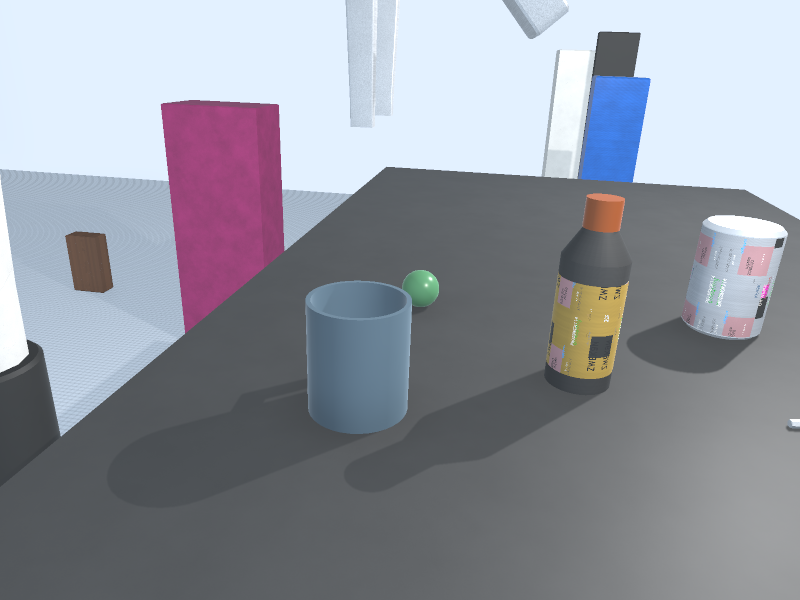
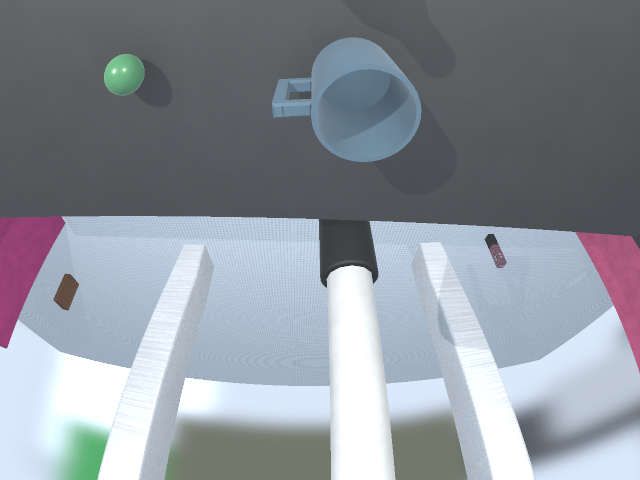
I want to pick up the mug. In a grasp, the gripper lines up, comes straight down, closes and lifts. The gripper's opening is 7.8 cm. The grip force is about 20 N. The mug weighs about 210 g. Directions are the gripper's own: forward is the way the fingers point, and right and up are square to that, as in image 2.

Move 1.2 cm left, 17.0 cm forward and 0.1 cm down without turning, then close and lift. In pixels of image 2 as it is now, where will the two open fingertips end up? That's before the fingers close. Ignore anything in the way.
(248, 90) and (345, 88)

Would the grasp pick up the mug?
Yes.
